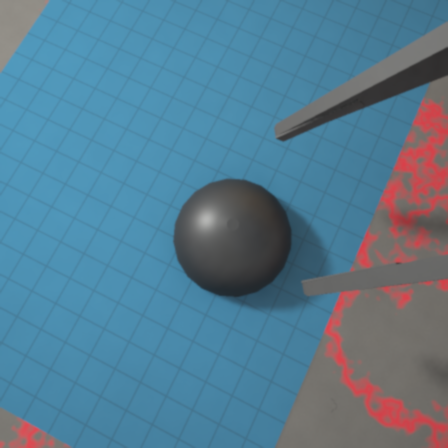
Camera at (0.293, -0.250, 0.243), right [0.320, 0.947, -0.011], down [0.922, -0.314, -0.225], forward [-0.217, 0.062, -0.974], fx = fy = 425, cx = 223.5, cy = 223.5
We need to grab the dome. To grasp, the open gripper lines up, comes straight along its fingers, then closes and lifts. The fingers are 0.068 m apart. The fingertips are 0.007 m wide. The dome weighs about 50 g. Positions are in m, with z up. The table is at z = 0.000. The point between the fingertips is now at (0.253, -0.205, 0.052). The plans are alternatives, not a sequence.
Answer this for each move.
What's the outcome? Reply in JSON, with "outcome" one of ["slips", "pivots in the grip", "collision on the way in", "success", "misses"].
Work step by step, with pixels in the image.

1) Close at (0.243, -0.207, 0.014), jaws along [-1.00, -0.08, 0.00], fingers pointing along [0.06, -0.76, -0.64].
Open fingertips: (247, 157) and (298, 265)
Their height above the table: 0.014 m
Way in: clear.
The fingers overlap it by 0.006 m from their tips.
They meet a corner or a slope.
That's too steep for friction to hold.
Answer: {"outcome": "slips"}

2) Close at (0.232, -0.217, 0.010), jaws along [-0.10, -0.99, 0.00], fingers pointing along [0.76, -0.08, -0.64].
Open fingertips: (190, 212) and (306, 187)
Their height above the table: 0.010 m
Way in: a finger hits the dome at (187, 203).
Answer: {"outcome": "collision on the way in"}
